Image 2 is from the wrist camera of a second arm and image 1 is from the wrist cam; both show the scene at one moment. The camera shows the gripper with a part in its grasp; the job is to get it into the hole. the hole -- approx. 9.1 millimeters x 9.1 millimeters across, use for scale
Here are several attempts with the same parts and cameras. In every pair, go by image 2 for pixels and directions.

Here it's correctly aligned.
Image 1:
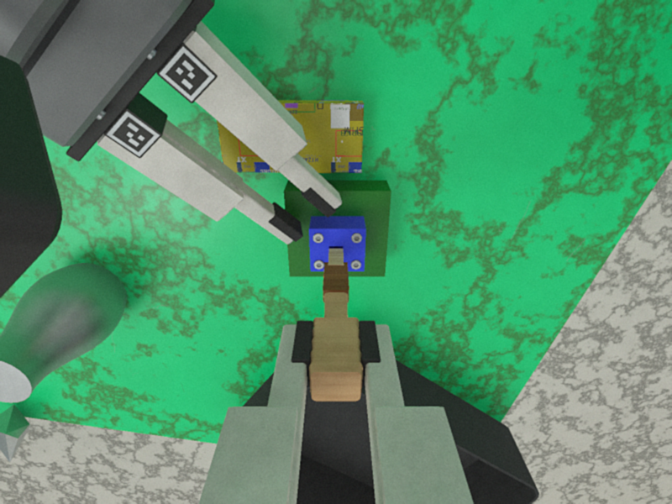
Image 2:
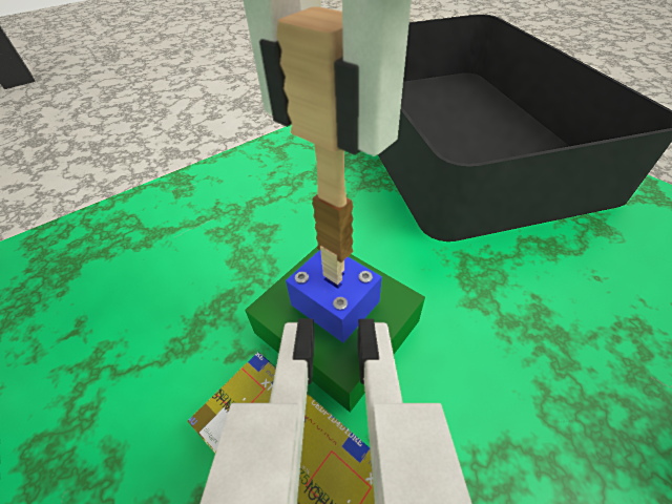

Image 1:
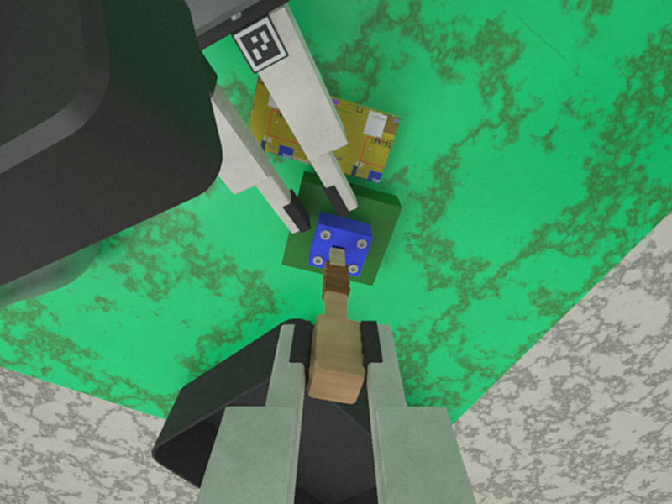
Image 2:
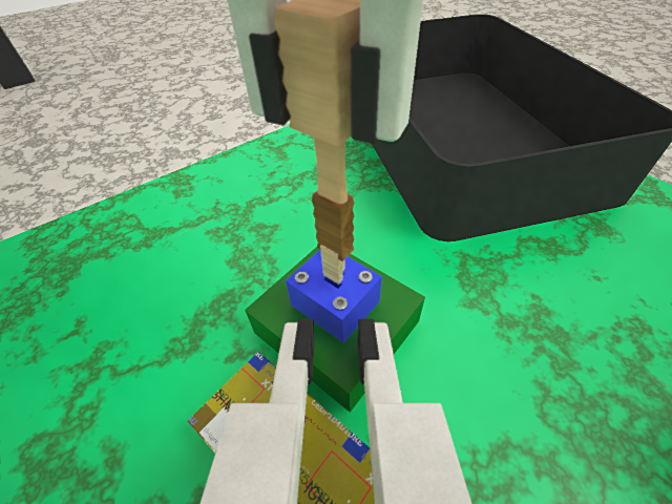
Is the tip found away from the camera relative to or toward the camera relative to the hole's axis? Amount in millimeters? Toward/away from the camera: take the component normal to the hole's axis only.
Toward, 2.2 mm
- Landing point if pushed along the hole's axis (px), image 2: [337, 281]
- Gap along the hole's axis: 6.1 mm

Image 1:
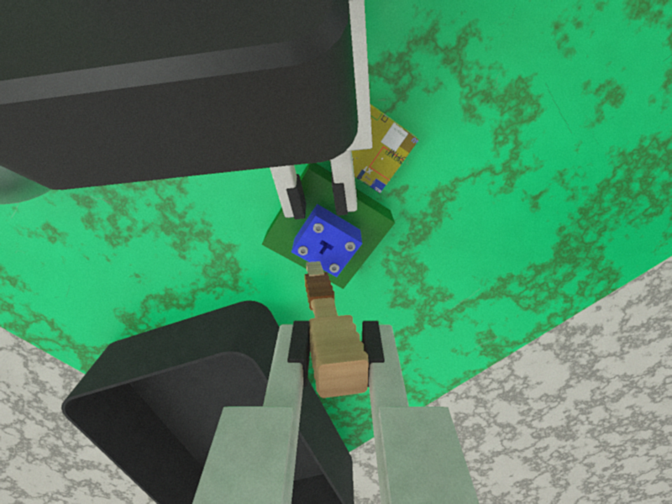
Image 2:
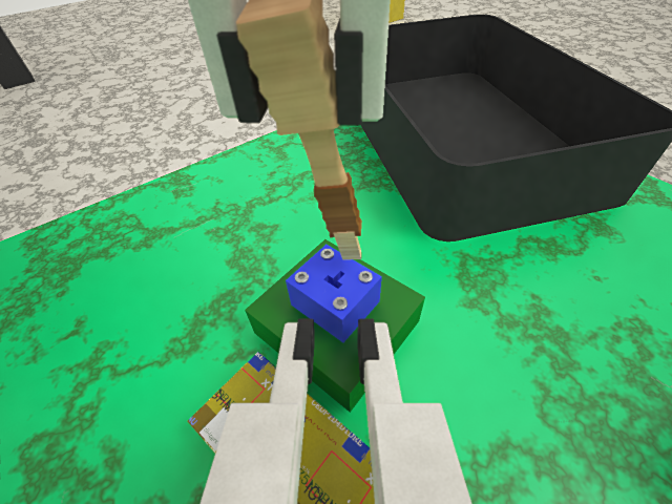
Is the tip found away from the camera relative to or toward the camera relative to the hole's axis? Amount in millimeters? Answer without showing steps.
Away, 8.3 mm
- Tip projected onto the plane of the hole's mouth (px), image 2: [352, 264]
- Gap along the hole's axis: 8.8 mm
